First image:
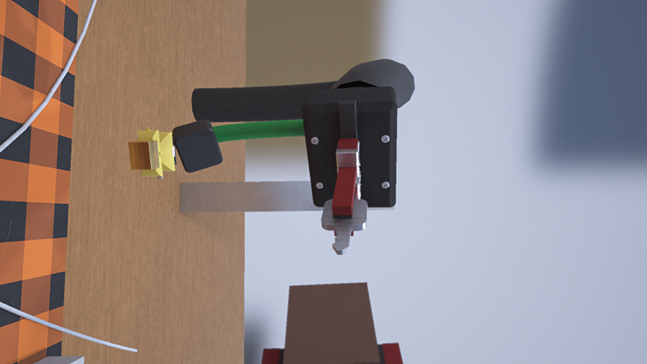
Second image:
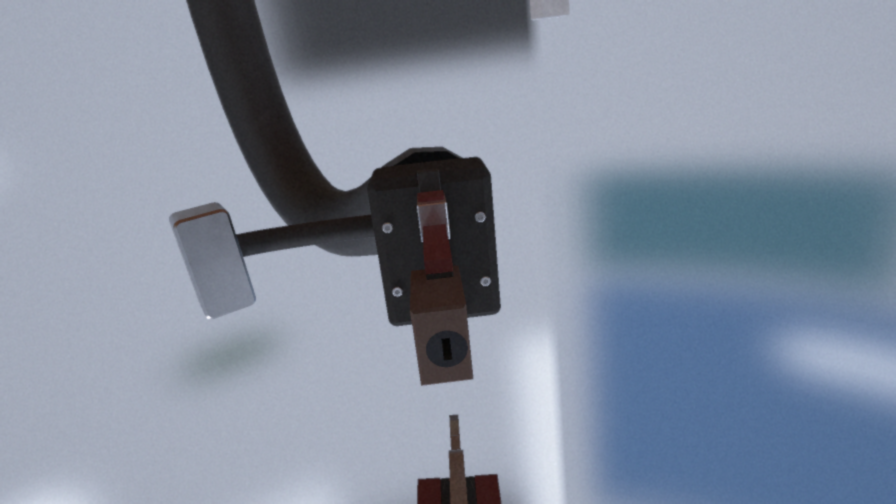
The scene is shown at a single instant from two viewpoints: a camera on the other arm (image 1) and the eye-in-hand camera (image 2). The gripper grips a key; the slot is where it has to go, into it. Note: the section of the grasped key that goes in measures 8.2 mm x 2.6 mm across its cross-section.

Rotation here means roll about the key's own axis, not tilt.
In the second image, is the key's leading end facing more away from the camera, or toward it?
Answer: away
